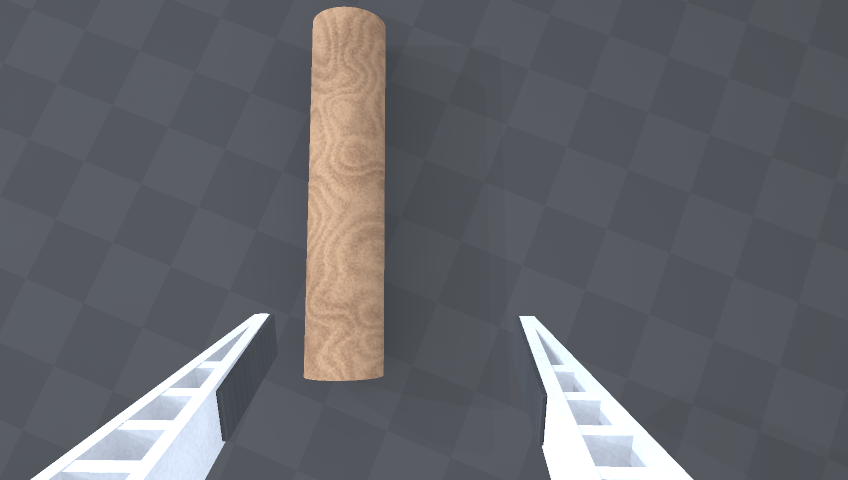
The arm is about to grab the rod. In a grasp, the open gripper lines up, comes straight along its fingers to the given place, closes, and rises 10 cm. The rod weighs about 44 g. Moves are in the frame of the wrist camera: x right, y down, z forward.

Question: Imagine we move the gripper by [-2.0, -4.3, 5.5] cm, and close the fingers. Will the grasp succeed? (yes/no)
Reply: yes

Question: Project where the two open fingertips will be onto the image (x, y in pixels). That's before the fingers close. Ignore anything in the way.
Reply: [263, 189] and [432, 190]

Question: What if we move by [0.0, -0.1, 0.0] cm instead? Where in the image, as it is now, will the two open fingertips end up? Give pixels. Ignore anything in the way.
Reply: [276, 330] and [513, 332]

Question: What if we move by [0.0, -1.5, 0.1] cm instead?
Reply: [277, 276] and [512, 278]

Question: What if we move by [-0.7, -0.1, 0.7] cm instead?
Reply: [258, 326] and [483, 328]

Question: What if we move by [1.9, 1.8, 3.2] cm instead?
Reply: [363, 372] and [555, 374]

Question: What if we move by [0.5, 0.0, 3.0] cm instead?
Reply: [319, 317] and [514, 319]

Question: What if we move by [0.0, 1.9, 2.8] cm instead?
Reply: [301, 376] and [497, 378]
